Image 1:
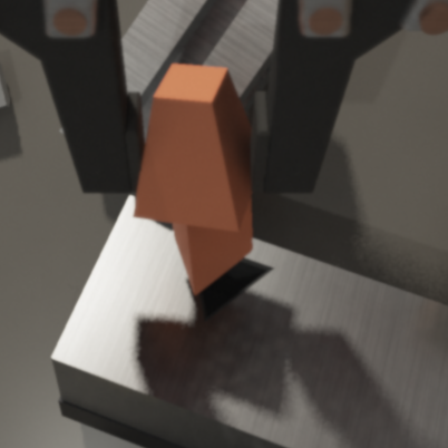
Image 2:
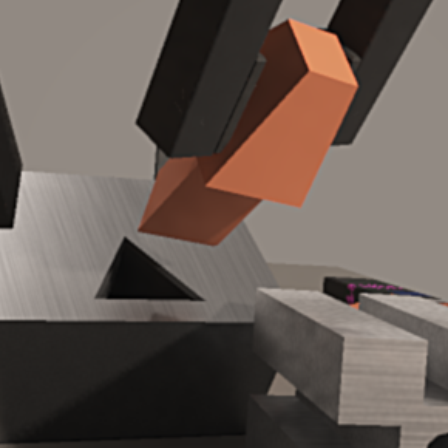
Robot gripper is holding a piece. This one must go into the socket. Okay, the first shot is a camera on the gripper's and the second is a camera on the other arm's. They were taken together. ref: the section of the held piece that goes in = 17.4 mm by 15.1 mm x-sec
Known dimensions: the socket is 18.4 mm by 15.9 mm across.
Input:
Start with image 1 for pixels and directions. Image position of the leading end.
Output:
x=207, y=262
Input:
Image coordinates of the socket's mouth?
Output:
x=222, y=275
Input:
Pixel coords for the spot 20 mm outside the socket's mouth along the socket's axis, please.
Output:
x=233, y=231
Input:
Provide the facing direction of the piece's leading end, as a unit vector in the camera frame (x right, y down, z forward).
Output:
[0.08, 0.78, 0.63]
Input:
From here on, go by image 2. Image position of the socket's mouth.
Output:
x=142, y=277
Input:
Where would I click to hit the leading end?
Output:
x=169, y=217
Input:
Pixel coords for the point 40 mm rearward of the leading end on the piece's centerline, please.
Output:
x=307, y=69
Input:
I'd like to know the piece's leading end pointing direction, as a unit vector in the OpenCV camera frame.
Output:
[-0.59, 0.59, 0.55]
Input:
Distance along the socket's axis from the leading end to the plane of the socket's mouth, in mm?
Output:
10.7 mm
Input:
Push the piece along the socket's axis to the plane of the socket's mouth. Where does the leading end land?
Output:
x=153, y=264
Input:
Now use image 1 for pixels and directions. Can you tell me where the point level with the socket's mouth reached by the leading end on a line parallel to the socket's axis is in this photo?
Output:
x=203, y=284
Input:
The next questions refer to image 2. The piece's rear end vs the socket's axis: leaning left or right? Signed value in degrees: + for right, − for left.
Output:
19
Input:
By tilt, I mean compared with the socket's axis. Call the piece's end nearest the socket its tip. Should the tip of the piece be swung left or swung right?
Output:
It should be swung right.
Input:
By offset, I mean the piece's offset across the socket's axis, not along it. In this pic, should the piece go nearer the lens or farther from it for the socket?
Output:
Nearer
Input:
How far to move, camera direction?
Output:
4.9 mm toward the camera.
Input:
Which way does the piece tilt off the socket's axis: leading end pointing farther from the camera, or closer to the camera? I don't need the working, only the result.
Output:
farther
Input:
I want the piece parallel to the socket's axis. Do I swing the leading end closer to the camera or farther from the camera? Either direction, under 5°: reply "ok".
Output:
closer
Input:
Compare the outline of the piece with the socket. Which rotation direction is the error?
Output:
Counterclockwise
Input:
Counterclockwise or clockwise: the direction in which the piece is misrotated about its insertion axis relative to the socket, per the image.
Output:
counterclockwise
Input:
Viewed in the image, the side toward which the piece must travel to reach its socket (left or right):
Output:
Left
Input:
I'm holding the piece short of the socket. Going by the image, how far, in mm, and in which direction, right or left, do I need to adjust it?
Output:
1.2 mm, left
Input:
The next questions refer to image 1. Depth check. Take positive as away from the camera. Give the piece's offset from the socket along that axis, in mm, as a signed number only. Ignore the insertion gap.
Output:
-3.3
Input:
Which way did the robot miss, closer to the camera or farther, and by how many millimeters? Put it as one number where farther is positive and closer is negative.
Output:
-3.3 mm
